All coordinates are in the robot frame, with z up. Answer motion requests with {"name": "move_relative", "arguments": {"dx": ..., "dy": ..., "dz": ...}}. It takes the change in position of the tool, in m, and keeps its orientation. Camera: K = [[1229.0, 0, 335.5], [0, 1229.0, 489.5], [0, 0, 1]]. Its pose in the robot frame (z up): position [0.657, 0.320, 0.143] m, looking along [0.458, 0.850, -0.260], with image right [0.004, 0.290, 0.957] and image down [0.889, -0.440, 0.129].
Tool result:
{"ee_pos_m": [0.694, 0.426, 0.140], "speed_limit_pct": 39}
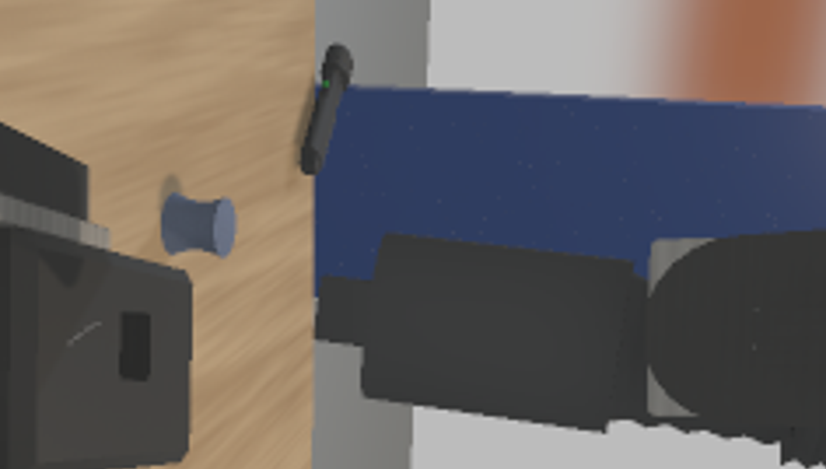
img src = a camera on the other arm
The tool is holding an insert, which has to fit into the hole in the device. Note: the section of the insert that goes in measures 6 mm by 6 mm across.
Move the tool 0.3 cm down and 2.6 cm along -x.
{"name": "move_relative", "arguments": {"dx": -0.026, "dy": 0.000, "dz": -0.003}}

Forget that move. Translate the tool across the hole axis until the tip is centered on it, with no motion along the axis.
{"name": "move_relative", "arguments": {"dx": 0.004, "dy": -0.001, "dz": 0.000}}
